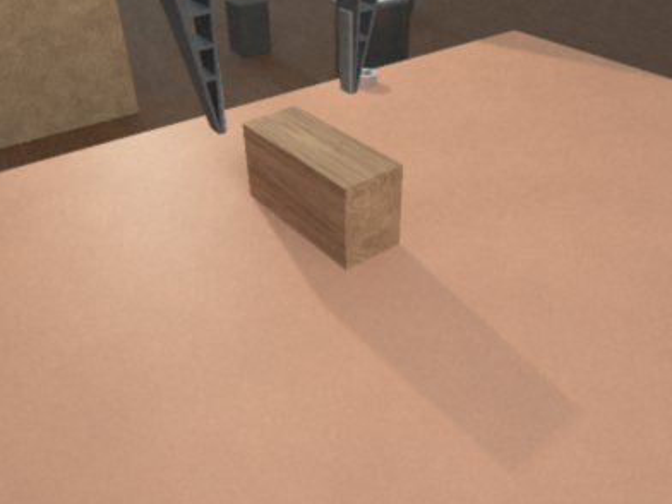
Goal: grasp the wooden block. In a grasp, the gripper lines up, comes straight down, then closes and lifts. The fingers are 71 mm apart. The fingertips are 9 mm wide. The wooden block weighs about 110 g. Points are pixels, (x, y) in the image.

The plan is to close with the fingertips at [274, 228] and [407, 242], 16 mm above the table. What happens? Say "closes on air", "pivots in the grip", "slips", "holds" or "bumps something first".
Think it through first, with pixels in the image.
Way in: clear.
The fingers overlap it by 34 mm from their tips.
They meet a corner or a slope.
That's too steep for friction to hold.
Answer: slips
